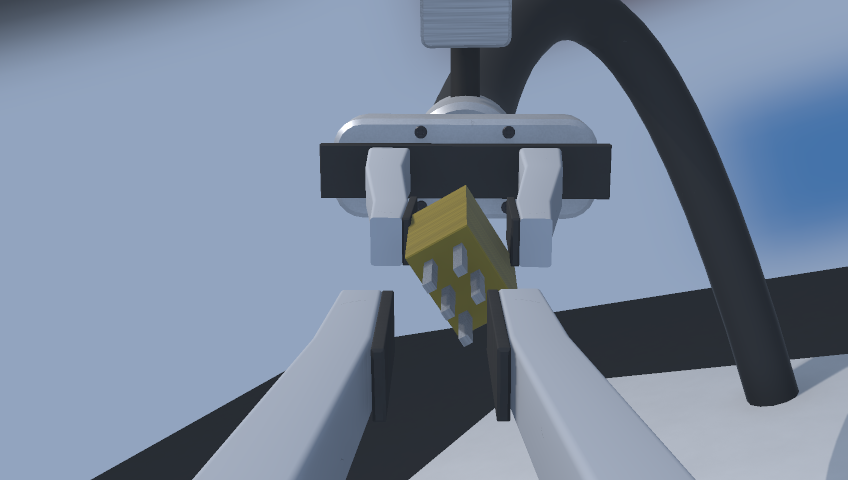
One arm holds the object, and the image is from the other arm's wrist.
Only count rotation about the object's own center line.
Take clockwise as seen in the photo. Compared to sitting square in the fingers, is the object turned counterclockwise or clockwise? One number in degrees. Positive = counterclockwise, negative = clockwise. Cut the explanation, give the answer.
31
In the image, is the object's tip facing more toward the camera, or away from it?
toward
